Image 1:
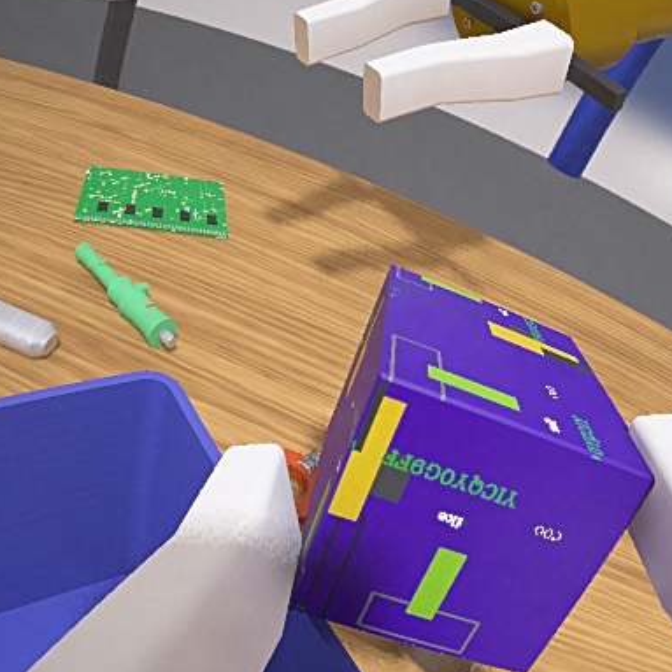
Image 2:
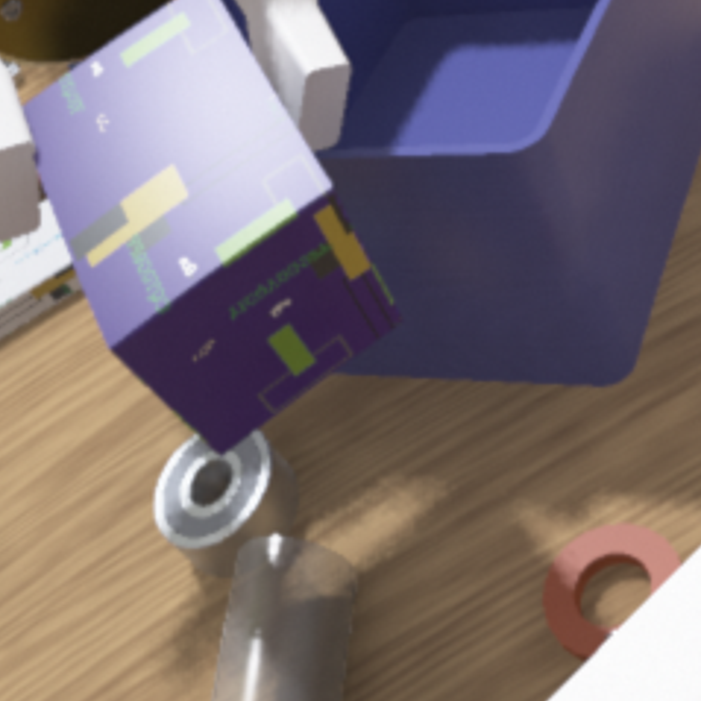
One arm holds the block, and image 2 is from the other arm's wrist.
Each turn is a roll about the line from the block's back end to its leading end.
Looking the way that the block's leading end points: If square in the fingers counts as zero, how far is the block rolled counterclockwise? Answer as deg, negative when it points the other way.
-26.6
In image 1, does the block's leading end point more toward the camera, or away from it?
away
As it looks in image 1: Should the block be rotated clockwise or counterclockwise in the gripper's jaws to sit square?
counterclockwise
